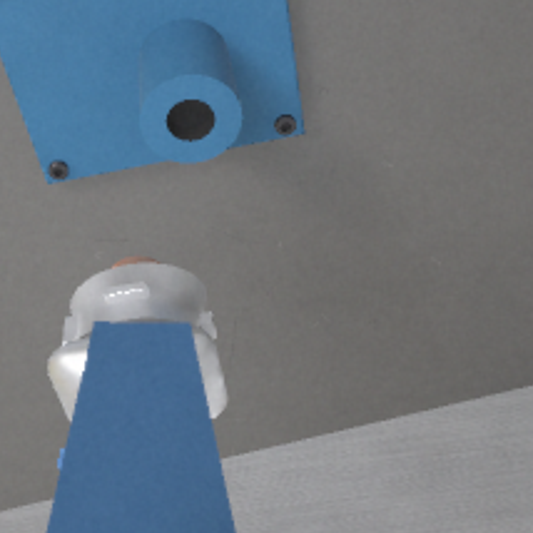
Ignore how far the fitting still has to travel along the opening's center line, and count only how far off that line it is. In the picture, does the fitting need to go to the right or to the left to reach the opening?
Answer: It needs to go to the right.
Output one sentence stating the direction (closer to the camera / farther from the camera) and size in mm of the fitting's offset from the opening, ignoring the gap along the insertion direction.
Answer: The fitting is 1.3 mm closer to the camera.
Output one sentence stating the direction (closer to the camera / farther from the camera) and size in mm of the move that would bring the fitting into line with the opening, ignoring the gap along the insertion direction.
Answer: Move it 1.3 mm farther from the camera.
